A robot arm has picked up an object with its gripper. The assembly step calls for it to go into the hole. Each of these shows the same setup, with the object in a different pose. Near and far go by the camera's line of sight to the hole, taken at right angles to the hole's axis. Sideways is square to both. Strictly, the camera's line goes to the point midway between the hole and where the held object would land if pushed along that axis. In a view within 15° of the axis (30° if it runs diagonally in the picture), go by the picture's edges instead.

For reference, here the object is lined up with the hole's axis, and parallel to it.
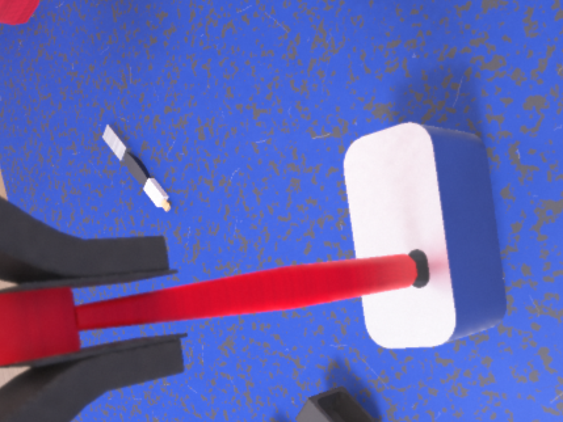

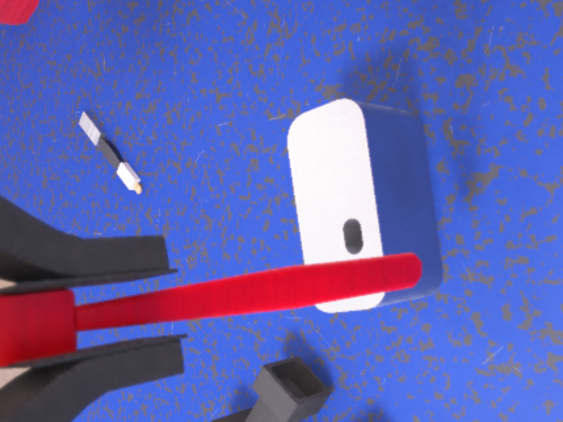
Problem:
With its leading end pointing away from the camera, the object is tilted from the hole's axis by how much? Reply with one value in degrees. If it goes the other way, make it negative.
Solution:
-1

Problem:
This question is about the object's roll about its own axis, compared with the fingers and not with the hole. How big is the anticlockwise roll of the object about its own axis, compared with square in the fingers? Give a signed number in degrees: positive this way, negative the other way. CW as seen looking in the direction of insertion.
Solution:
-12

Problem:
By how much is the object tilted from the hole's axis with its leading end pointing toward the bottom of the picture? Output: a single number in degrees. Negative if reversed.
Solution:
0

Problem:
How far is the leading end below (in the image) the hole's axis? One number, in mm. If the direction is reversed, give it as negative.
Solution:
12.1
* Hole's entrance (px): (352, 236)
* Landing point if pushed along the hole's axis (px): (420, 268)

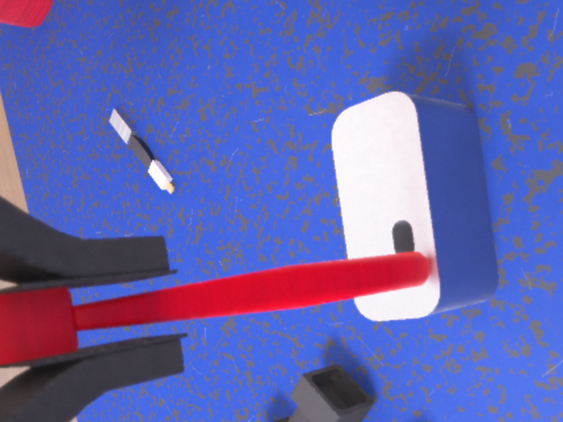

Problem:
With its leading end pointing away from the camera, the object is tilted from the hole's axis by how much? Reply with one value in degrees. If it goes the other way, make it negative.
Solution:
0

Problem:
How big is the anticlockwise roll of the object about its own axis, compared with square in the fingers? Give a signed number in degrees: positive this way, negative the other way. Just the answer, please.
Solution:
0

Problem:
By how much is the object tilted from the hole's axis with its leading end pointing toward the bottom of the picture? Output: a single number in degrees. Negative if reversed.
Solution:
0

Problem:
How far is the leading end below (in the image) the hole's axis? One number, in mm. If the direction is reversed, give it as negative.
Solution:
9.1
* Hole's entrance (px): (403, 239)
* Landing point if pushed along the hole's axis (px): (425, 267)

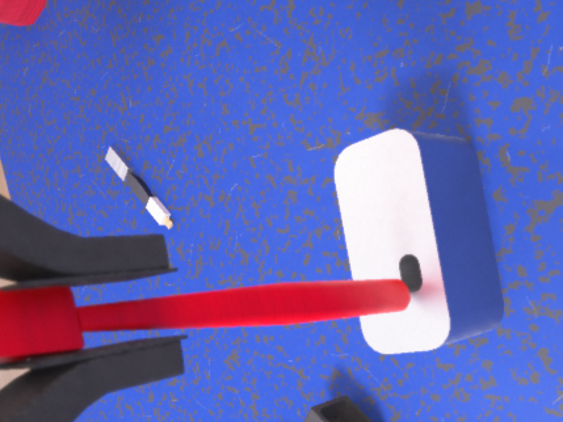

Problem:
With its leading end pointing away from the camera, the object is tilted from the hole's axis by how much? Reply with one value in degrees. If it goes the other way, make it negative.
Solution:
3

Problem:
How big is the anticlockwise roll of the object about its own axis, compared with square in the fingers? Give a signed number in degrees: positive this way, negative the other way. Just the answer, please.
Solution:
13

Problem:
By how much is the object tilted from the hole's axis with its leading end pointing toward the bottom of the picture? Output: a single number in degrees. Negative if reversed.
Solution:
3

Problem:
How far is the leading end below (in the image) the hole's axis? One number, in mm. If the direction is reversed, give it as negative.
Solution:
6.0
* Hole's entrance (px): (410, 273)
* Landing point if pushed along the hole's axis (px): (409, 293)

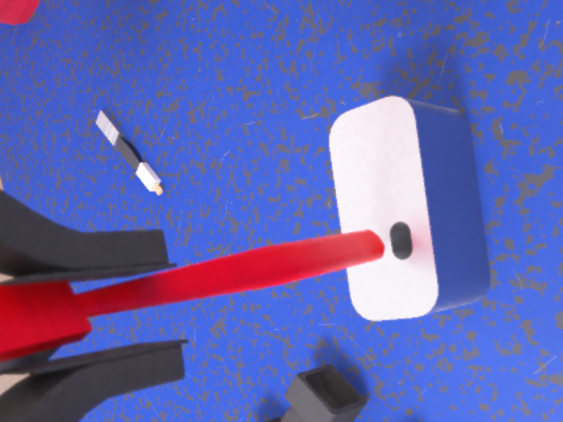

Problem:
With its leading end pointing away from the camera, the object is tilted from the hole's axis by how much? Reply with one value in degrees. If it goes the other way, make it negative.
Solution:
6

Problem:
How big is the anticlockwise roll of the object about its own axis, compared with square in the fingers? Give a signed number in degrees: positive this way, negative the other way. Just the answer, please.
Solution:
25

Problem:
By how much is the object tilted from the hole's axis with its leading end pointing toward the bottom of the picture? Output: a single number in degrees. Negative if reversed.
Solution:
-3

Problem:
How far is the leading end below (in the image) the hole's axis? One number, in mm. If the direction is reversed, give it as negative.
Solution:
0.3
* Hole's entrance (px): (401, 240)
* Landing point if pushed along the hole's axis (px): (386, 242)

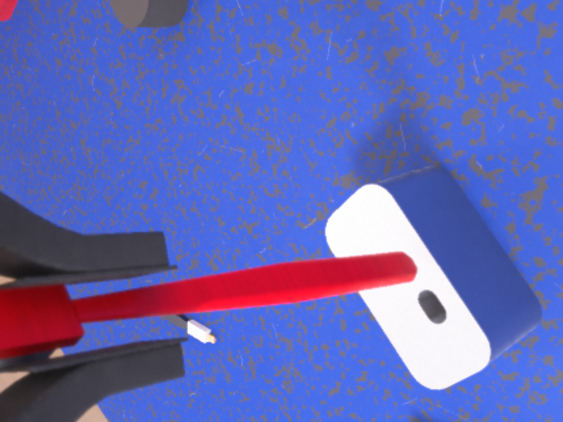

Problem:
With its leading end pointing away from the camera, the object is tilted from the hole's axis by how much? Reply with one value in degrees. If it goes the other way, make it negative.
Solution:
8

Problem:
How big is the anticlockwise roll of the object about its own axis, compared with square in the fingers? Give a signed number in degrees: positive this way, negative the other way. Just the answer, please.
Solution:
25

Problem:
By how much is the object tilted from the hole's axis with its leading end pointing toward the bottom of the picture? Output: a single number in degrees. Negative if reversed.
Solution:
9

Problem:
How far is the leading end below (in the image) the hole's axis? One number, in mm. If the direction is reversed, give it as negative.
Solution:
-14.1
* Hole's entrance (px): (432, 306)
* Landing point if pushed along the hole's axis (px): (422, 260)

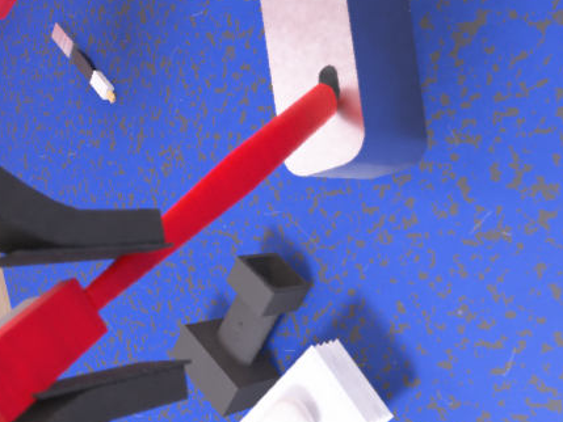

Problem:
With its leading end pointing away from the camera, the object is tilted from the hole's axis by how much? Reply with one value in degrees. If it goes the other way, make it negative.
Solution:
20

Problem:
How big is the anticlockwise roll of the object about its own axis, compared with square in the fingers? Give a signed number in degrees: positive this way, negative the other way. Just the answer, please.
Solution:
2

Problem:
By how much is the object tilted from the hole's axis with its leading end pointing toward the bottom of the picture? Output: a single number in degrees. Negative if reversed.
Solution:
-21

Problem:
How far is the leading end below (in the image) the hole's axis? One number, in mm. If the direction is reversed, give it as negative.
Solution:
2.9
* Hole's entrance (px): (328, 85)
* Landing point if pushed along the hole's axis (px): (332, 97)

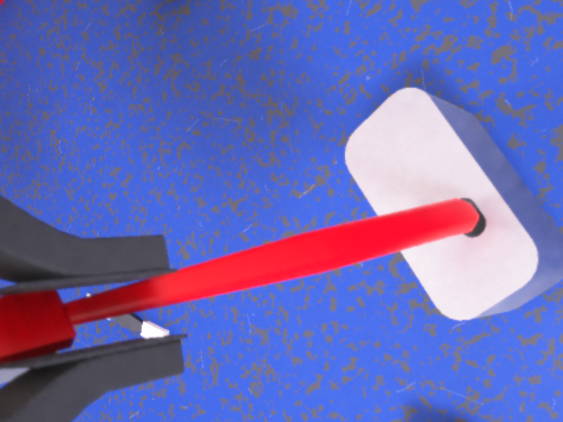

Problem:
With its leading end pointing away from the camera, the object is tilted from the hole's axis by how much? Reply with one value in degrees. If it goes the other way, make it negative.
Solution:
-15

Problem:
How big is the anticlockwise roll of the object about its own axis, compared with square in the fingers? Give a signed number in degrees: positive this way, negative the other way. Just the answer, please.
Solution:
29

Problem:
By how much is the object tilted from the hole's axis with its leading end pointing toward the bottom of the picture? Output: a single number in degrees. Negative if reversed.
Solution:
-14

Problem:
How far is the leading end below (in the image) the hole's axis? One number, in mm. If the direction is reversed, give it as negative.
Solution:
-1.4
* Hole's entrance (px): (468, 217)
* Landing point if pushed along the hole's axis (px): (473, 213)
